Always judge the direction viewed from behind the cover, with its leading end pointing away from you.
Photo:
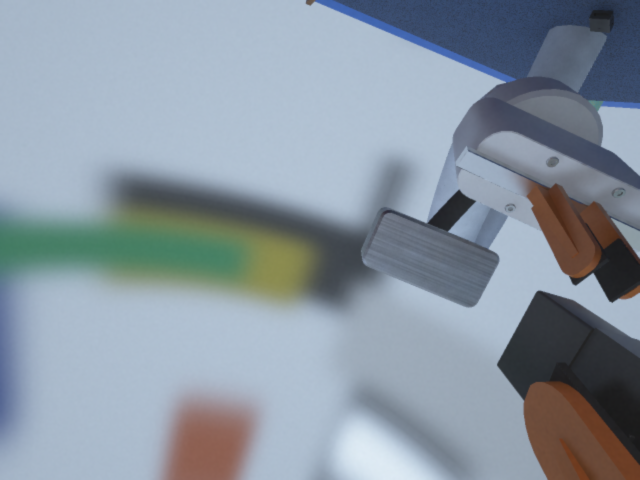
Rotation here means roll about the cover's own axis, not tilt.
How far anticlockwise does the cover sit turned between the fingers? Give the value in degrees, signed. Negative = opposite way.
-19.4

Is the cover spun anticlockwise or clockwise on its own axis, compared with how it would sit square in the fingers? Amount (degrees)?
19.4° clockwise

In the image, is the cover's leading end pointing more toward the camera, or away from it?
Away
